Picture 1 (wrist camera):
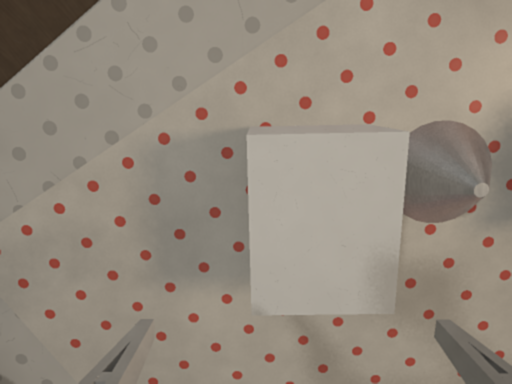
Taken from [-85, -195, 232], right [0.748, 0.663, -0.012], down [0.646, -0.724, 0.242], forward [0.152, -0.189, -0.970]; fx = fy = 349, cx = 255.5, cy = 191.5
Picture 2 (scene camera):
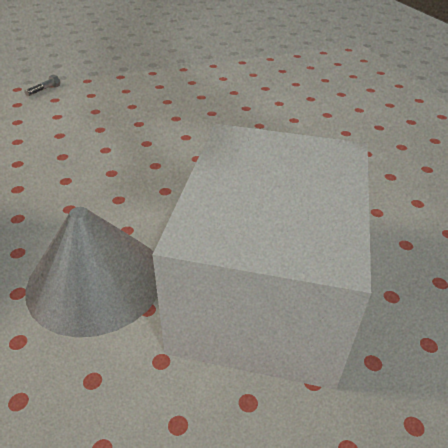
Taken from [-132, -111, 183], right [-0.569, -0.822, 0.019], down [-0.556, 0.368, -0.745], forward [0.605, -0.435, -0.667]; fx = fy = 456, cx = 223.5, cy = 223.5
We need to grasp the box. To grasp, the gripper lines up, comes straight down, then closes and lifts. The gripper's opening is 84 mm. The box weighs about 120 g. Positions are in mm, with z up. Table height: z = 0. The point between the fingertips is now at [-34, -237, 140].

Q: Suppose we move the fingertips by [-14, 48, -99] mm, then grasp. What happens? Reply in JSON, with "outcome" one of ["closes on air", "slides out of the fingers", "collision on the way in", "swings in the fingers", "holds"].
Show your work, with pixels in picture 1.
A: Open fingertips: [241, 141] and [396, 141]
Their height above the table: 41 mm
Way in: clear.
The fingers overlap it by 23 mm from their tips.
Width at the pads: 76 mm
Once gripped, the pads press on it head-on.
Weight: about 120 g
Center of mass: [315, 211], 42 mm horizontally from the middle of where it's gripped
The pads can hold that.
Answer: {"outcome": "holds"}
